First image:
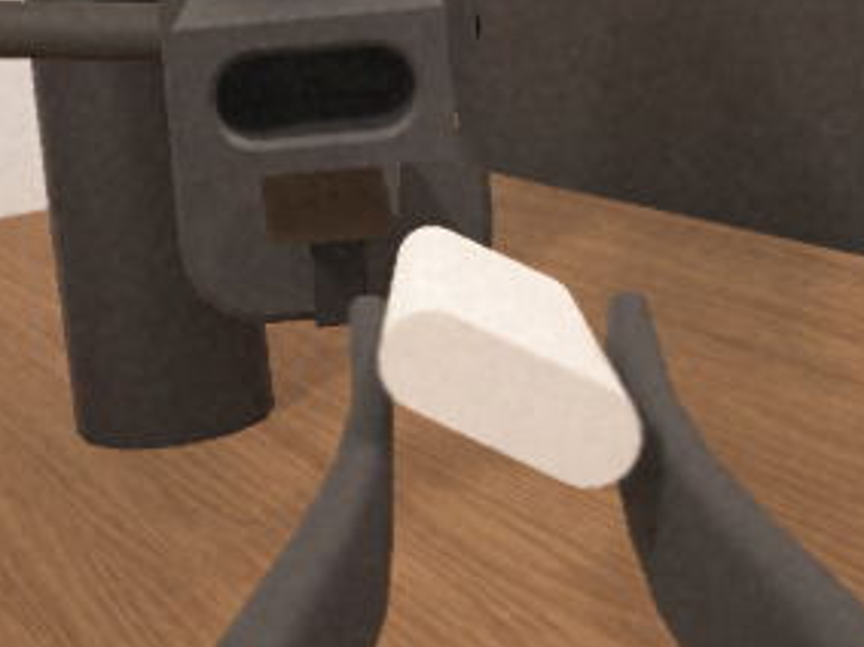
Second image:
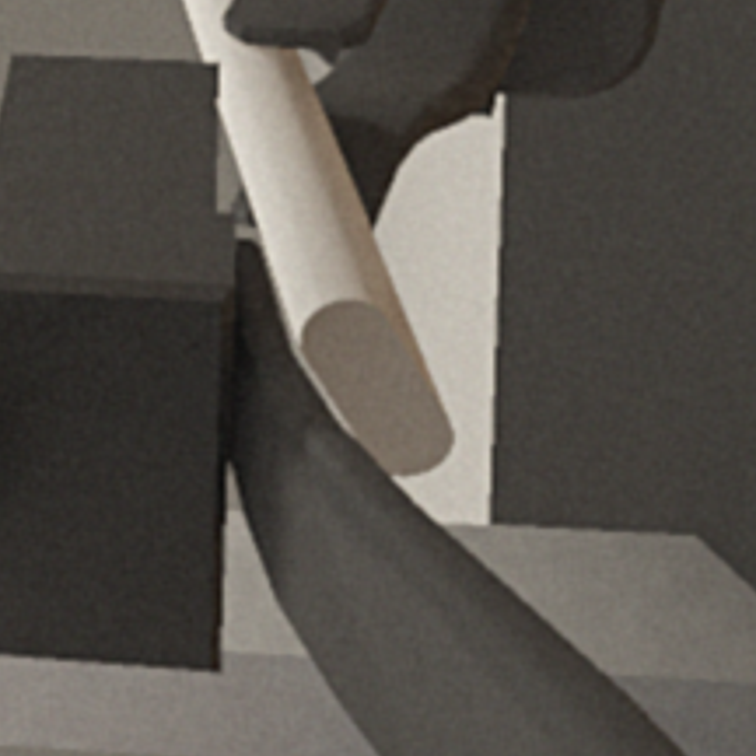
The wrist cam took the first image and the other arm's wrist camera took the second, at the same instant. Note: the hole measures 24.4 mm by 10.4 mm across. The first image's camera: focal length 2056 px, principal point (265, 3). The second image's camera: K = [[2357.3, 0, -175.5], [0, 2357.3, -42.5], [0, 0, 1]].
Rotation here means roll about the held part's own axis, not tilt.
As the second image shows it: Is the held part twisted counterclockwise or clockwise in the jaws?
counterclockwise
